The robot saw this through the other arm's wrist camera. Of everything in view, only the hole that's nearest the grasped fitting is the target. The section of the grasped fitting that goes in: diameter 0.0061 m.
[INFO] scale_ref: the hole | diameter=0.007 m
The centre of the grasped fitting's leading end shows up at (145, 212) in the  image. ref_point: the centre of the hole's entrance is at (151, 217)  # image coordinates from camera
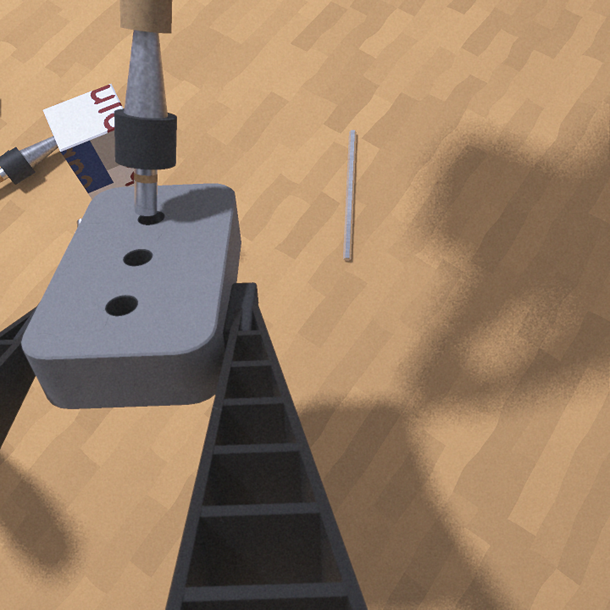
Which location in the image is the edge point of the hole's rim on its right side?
(163, 215)
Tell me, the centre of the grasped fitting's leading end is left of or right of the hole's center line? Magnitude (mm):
left, 1.1 mm
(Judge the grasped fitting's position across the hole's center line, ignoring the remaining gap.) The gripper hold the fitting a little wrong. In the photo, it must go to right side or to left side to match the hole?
Right side
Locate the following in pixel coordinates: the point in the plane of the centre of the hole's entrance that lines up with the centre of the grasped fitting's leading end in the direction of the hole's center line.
(147, 220)
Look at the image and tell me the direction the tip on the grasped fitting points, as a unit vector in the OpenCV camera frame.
[-0.12, 0.89, 0.44]
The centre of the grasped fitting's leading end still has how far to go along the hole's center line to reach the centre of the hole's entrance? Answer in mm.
2.5 mm
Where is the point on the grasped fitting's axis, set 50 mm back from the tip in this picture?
(146, 11)
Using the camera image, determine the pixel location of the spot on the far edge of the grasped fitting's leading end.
(144, 209)
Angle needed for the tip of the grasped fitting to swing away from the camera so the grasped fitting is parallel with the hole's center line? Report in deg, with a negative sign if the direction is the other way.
11
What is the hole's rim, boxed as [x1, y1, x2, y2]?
[138, 211, 163, 224]
